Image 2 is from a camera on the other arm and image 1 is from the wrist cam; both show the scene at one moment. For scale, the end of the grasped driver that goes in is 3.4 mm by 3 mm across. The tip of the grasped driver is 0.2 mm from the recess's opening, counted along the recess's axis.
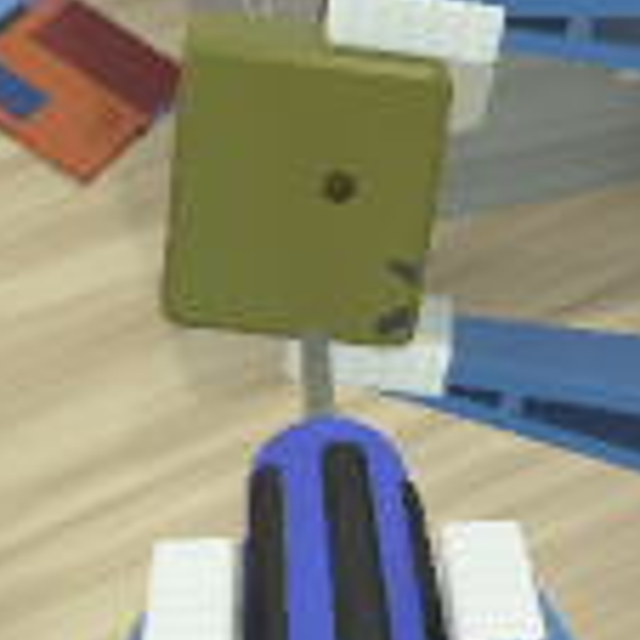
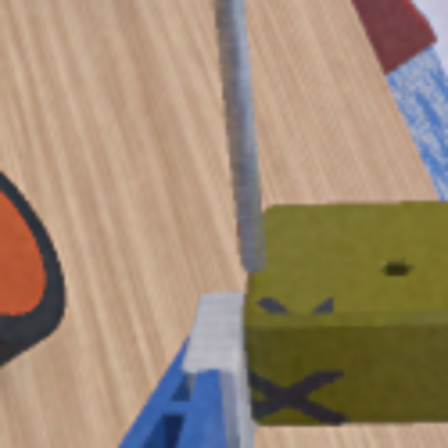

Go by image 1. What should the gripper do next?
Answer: Twist the grasped driver 9° counterclockwise, as seen from its tail end. Move the grasped driver 4.1 mm right and 17.2 mm towards the camera. Then push it straight in.
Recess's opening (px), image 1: (339, 189)
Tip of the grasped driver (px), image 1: (313, 337)
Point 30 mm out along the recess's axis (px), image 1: (348, 282)
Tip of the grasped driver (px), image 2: (253, 266)
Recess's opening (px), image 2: (395, 267)
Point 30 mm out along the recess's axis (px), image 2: (391, 36)
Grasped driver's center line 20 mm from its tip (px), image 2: (240, 120)
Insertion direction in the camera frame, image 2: [0.02, 0.84, 0.54]
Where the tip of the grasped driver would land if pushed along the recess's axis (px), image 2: (253, 267)
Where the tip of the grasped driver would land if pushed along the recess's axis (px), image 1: (313, 337)
